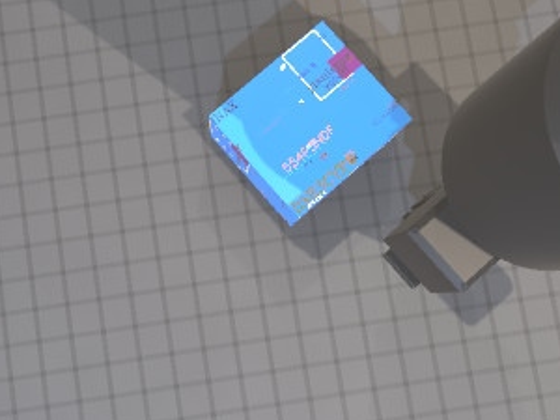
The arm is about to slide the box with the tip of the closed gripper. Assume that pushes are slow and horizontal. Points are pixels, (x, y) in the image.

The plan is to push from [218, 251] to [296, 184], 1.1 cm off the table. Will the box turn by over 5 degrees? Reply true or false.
true
